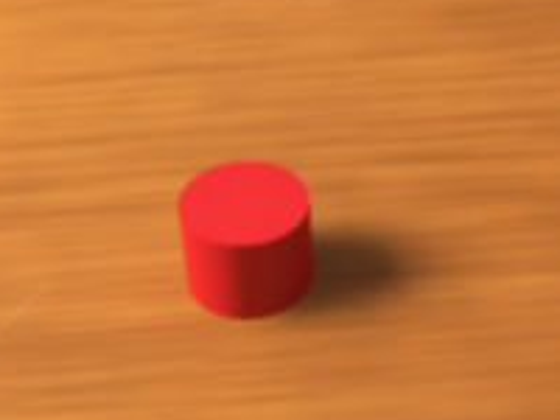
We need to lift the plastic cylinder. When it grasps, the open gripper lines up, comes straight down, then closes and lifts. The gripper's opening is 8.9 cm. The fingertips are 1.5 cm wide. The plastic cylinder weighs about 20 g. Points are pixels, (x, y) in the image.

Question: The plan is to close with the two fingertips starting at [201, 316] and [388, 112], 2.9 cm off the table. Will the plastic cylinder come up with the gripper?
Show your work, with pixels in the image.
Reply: Way in: clear.
Between the pads: nothing. They close 0.3 cm short of it.
Answer: No
